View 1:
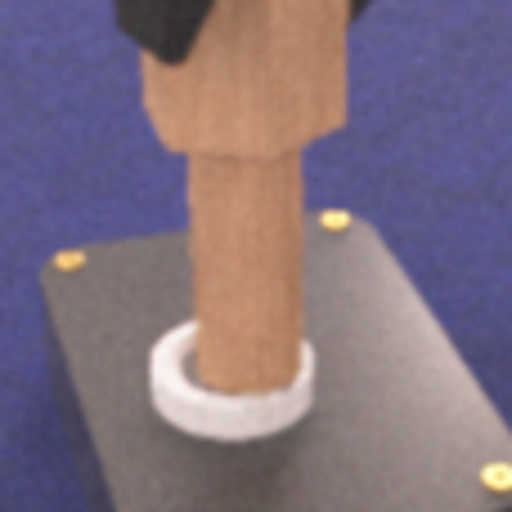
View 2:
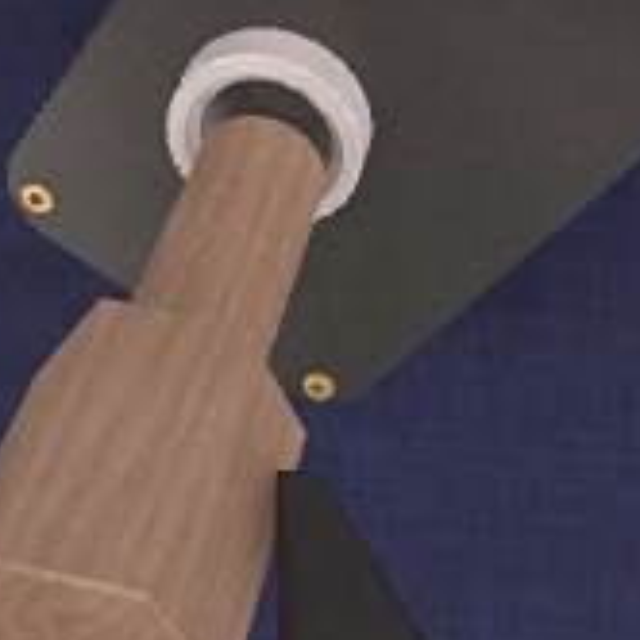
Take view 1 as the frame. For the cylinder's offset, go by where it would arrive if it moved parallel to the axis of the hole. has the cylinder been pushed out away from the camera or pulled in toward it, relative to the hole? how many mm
pulled in toward the camera, 2.3 mm
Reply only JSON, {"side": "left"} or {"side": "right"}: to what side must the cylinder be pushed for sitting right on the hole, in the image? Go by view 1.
{"side": "left"}
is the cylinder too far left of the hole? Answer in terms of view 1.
no
